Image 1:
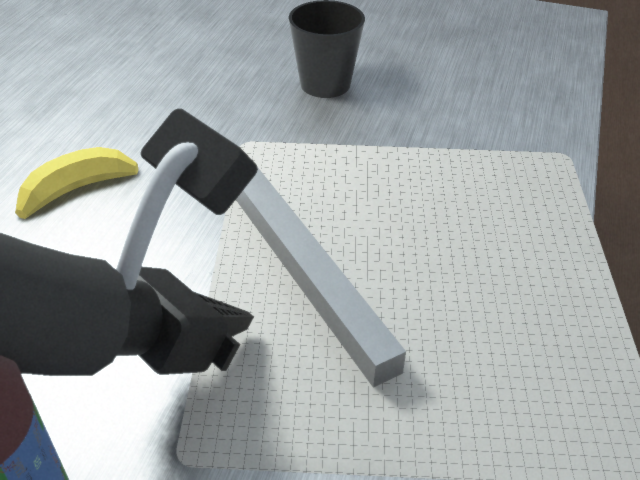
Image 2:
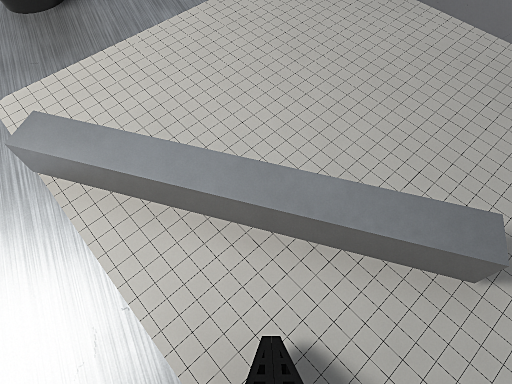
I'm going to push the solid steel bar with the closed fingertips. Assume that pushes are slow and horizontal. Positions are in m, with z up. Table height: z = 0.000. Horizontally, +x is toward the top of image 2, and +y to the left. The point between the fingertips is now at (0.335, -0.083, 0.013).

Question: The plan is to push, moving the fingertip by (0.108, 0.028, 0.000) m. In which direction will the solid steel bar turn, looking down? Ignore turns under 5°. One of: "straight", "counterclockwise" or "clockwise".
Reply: straight

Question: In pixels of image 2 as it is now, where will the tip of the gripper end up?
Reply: (220, 149)

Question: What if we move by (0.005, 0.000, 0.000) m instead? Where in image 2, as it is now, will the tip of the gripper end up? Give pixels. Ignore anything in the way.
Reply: (270, 334)

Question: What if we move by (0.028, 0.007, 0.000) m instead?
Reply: (254, 281)

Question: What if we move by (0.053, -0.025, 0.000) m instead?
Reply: (316, 233)
